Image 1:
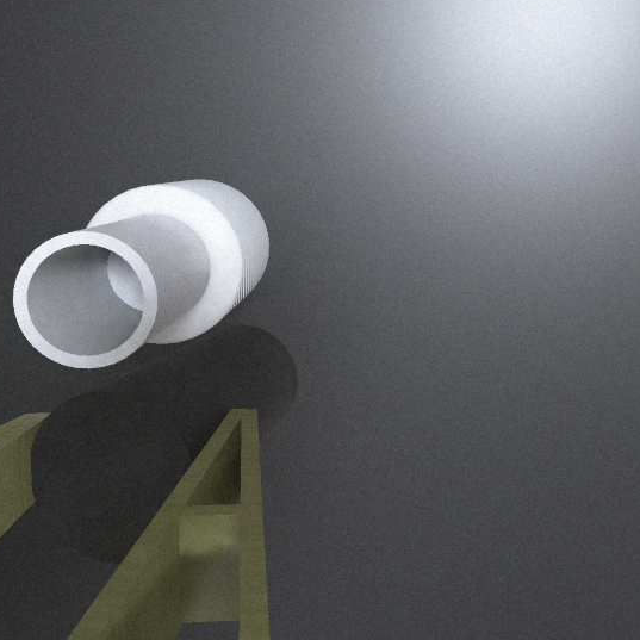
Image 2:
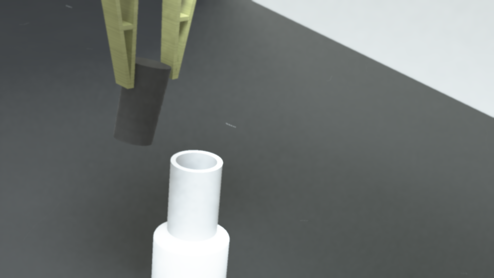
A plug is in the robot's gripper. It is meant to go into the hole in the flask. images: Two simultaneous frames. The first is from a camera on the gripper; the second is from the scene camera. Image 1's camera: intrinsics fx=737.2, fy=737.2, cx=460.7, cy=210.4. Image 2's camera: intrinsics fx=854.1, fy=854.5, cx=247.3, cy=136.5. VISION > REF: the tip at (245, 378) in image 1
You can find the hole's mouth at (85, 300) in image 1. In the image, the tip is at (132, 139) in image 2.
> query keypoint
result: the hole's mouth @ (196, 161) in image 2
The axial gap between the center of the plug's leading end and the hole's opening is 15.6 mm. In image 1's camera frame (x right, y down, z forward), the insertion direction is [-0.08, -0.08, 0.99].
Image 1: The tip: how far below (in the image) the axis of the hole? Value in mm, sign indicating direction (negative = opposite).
11.3

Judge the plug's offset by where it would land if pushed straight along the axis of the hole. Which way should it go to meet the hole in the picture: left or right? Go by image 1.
Left

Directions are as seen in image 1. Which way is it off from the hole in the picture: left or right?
Right
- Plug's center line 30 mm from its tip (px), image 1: (149, 449)
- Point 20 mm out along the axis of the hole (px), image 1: (34, 324)
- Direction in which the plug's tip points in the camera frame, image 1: [0.14, -0.09, 0.99]
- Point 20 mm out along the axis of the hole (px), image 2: (199, 124)
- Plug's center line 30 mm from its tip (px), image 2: (145, 80)
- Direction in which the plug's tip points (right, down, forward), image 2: [-0.23, 0.95, 0.22]
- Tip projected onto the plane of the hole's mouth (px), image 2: (131, 168)
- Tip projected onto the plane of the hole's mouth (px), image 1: (261, 354)

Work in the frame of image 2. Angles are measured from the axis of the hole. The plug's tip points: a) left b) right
a

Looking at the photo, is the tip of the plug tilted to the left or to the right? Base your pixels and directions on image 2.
To the left.
